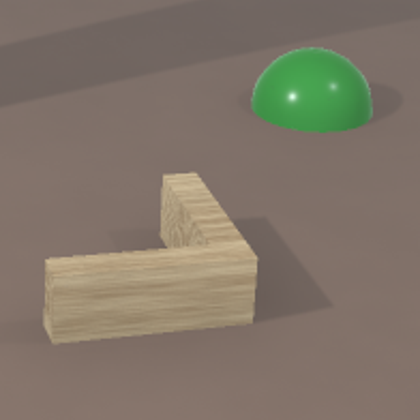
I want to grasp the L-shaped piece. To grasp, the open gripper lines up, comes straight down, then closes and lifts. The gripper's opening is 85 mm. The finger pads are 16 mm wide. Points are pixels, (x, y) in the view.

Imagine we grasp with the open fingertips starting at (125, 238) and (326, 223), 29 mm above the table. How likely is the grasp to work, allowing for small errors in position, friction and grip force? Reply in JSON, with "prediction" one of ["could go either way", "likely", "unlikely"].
{"prediction": "could go either way"}
